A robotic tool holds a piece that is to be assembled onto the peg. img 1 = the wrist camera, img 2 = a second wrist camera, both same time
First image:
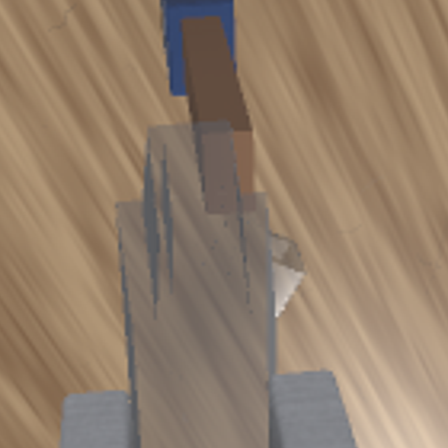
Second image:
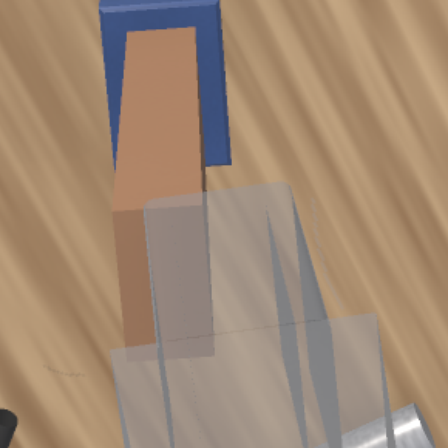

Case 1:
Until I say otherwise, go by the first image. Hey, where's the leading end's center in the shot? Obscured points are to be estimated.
(194, 179)
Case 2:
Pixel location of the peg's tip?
(229, 173)
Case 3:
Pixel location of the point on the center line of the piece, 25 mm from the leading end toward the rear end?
(197, 271)
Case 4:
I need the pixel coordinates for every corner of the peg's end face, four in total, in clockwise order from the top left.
(201, 133), (253, 130), (255, 211), (206, 215)
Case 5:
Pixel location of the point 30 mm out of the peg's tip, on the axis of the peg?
(256, 295)
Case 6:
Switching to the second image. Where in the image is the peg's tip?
(164, 284)
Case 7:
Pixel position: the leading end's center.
(227, 287)
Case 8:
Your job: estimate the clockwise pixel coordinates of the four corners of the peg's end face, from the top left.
(111, 211), (202, 204), (214, 356), (126, 362)
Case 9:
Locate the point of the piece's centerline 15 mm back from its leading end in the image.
(245, 383)
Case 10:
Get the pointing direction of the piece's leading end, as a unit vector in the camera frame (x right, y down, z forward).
[-0.07, -0.31, 0.95]
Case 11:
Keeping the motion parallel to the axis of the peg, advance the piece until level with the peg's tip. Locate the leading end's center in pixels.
(227, 281)
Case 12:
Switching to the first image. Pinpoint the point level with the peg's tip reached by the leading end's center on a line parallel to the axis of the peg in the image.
(193, 175)
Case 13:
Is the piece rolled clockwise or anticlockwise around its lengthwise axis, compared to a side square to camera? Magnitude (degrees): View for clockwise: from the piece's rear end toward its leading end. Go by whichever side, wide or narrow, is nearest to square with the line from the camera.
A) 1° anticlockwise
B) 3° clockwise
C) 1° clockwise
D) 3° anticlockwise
D
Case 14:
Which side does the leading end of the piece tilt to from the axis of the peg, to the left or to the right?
Right
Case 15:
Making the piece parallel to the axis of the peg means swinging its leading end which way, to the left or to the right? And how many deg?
3° left
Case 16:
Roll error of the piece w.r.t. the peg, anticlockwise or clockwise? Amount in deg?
2° anticlockwise
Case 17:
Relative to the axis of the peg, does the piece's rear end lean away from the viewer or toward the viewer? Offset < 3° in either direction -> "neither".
Toward
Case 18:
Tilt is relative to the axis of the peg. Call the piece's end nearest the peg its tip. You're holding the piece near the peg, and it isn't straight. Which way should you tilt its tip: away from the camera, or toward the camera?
toward
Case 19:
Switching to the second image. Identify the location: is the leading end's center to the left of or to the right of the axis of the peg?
Right
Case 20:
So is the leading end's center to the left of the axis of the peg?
No
